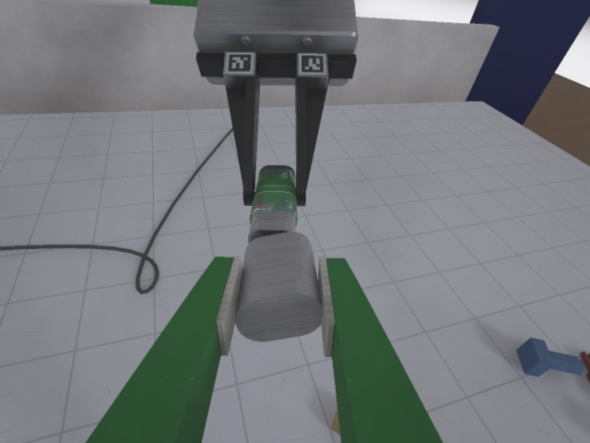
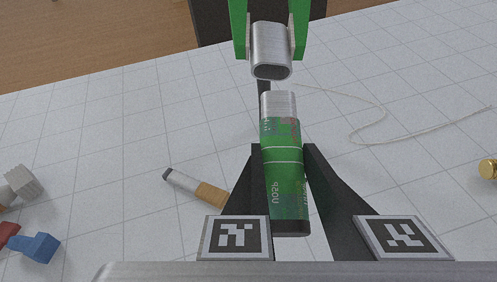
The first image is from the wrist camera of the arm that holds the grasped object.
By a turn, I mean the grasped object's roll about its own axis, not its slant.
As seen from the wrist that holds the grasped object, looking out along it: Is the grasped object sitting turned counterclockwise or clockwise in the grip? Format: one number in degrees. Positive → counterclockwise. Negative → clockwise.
+11.2
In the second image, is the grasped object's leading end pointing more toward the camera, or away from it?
toward
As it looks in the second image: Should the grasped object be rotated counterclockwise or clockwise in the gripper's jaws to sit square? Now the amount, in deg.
11.2° counterclockwise
